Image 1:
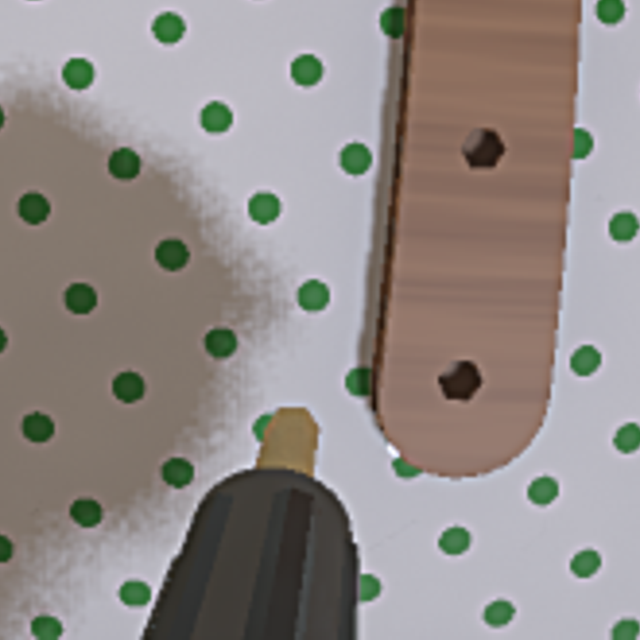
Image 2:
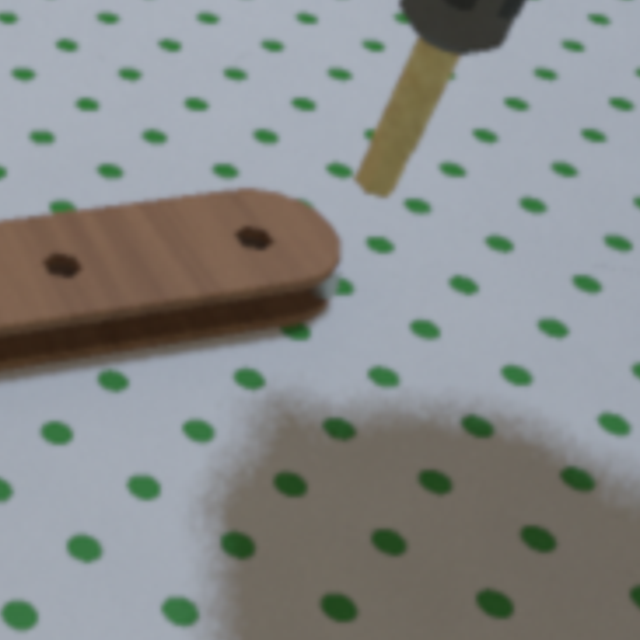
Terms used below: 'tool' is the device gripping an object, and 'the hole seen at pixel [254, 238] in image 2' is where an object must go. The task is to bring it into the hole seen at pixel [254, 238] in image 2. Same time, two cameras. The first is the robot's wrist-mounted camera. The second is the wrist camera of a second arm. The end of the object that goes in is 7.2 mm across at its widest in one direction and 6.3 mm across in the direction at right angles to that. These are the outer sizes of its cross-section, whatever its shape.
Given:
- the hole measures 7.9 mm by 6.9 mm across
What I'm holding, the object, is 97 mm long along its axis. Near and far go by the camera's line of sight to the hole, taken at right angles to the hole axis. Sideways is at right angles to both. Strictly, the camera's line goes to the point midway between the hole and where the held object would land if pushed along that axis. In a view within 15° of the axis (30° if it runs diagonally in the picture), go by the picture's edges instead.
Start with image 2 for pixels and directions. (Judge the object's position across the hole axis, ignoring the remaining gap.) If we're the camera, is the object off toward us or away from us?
toward us

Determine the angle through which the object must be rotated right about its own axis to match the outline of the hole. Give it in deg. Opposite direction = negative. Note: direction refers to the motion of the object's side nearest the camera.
-6

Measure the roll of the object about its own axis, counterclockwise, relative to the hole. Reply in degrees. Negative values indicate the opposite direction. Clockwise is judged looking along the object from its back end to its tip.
+6

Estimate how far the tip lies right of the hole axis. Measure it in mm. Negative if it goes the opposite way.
+18.3

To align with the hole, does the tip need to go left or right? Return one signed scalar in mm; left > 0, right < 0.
+18.3
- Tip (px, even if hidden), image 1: (293, 426)
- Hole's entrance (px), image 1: (460, 380)
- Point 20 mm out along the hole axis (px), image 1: (485, 405)
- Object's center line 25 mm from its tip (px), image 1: (279, 497)
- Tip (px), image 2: (373, 186)
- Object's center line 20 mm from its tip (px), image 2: (416, 95)
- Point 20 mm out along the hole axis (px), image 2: (270, 155)
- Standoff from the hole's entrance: 34.2 mm
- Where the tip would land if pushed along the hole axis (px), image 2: (336, 338)
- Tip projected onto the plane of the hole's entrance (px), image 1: (282, 378)
